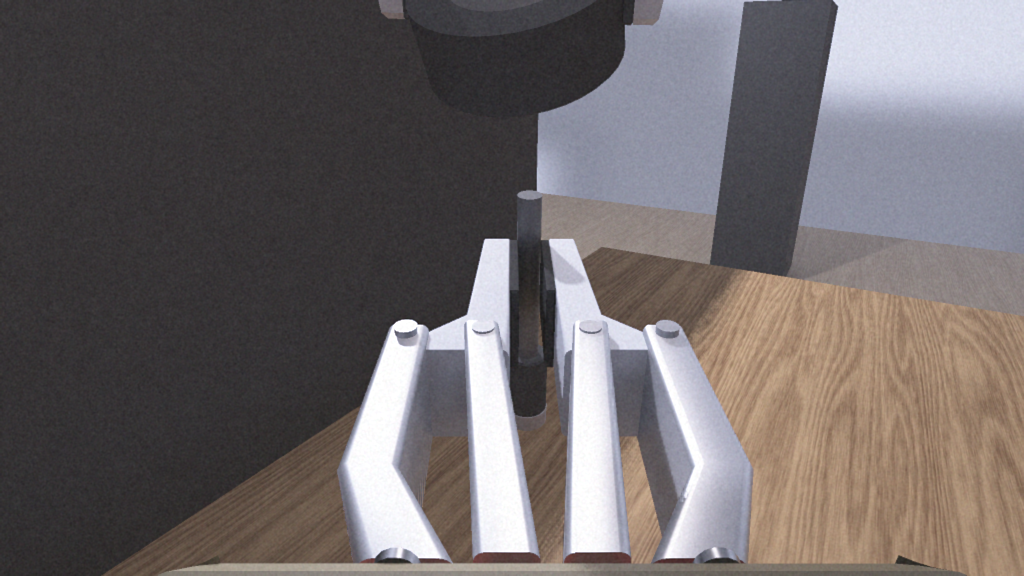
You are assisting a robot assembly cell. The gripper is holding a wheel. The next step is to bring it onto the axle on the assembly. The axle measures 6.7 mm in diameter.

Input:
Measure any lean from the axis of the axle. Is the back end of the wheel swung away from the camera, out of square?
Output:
No

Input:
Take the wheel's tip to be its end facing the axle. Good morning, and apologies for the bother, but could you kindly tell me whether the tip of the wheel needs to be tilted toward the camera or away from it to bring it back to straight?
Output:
Toward

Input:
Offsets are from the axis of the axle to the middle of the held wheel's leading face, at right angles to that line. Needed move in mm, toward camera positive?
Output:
-1.3 mm

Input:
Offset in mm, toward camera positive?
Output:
1.3 mm

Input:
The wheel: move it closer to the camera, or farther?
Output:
Farther

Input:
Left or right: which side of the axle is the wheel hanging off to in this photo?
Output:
left

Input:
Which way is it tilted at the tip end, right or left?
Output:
right
